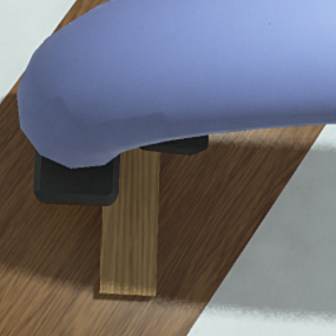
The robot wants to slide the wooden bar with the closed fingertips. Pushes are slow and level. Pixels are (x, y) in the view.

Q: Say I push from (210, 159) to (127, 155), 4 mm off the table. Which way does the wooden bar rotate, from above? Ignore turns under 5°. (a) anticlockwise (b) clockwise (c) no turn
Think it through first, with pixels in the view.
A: In the view, it goes mostly left.
The center of mass is at (129, 212).
The push's line passes above the center of mass.
Pushing left, above the center of mass, turns it counterclockwise.
Answer: a
